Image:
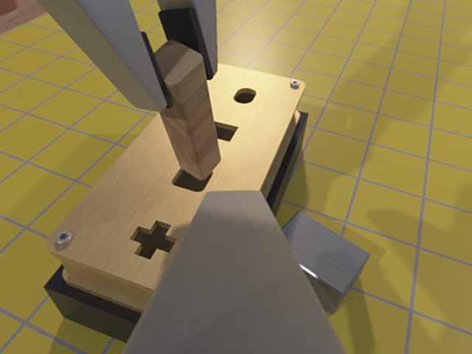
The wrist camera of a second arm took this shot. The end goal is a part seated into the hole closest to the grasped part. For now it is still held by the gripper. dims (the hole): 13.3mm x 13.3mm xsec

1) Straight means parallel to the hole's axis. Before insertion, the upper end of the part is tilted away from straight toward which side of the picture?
Left

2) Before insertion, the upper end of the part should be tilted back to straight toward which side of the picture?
Right

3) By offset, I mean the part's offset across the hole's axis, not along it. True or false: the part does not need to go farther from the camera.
False

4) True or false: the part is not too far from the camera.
True

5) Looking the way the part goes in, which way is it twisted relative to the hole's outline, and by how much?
Clockwise, 17°

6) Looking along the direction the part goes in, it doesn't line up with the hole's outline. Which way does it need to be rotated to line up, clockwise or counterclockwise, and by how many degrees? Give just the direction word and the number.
counterclockwise 17

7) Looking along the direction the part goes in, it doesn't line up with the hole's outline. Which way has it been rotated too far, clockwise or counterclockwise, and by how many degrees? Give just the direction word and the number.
clockwise 17

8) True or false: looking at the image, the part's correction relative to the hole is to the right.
False

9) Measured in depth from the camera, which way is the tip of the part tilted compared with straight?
Away from the camera

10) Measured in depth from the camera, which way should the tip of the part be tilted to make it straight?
Toward the camera
